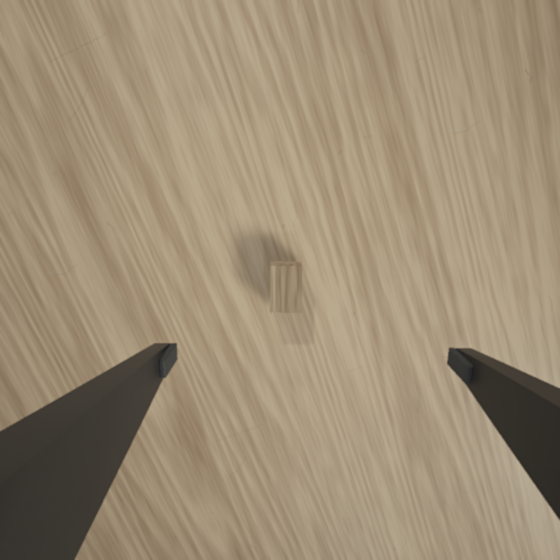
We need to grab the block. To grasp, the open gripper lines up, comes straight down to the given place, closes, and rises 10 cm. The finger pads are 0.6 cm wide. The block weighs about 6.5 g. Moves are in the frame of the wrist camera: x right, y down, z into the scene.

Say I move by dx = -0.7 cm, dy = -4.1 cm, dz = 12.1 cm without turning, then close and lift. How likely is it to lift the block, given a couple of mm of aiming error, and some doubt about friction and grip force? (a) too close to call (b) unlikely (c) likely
b
